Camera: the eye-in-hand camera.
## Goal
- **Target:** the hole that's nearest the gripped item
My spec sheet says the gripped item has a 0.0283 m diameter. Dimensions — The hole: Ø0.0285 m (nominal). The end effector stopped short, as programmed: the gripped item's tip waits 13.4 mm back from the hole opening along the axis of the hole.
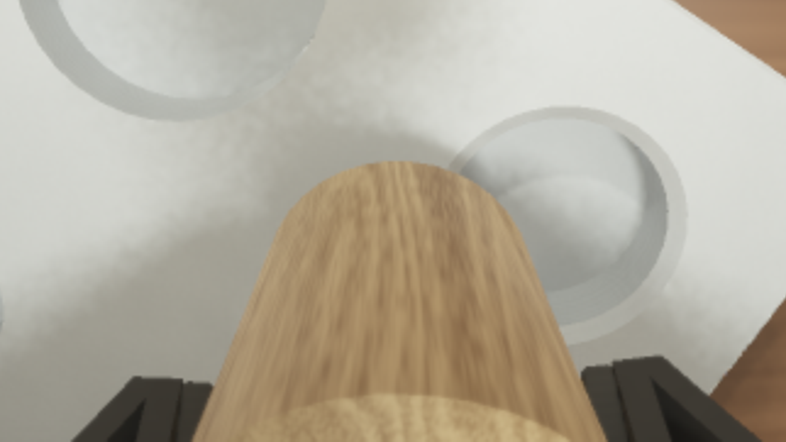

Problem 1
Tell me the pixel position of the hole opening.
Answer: (559, 231)

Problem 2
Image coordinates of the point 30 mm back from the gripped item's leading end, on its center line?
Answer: (399, 401)

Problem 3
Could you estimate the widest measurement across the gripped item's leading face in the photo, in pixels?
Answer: 224 px

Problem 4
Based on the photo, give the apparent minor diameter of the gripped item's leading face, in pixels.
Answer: 199 px

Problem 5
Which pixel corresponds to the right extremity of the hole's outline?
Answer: (670, 201)

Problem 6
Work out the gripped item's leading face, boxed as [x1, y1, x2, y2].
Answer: [287, 174, 510, 374]

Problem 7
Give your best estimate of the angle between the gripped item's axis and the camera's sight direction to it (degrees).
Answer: 20°

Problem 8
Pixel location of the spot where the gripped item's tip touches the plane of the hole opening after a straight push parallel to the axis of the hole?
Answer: (398, 237)

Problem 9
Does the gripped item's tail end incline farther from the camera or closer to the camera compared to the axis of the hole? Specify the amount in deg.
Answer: closer, 2°

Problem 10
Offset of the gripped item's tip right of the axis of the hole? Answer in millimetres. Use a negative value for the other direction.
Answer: -19

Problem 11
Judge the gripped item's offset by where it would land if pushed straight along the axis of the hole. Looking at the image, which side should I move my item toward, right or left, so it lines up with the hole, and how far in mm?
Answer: Right, 19 mm
